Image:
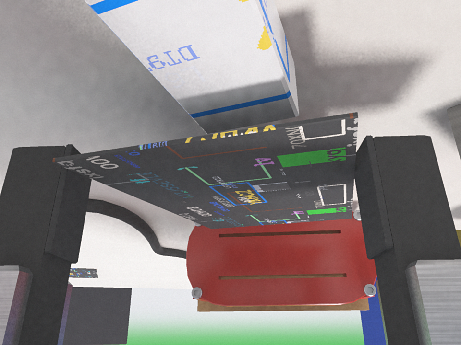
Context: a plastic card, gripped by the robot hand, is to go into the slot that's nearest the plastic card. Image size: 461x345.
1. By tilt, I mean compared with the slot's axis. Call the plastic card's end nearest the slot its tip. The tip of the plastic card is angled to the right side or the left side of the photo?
It is angled to the right side.
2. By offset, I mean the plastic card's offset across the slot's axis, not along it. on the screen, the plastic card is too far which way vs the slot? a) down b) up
a
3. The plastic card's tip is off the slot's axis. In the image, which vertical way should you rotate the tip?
Down
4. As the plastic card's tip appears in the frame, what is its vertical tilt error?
Tip tilted up
